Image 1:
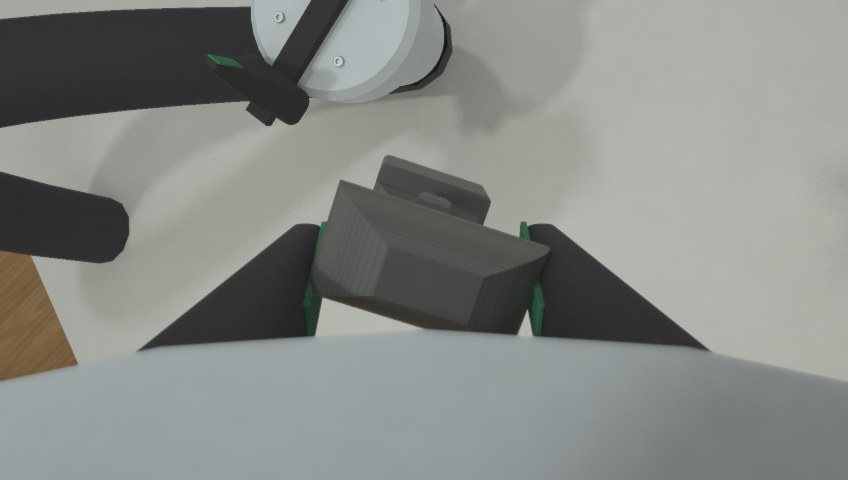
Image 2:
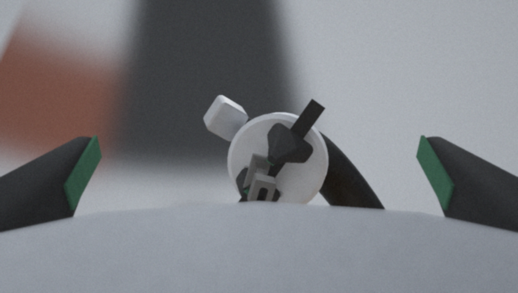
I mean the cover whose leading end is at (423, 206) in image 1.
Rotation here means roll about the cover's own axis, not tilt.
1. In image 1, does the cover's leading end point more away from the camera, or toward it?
Away

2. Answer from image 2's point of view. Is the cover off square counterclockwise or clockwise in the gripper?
Counterclockwise

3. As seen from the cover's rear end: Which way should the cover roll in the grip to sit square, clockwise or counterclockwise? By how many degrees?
Counterclockwise, 18 deg
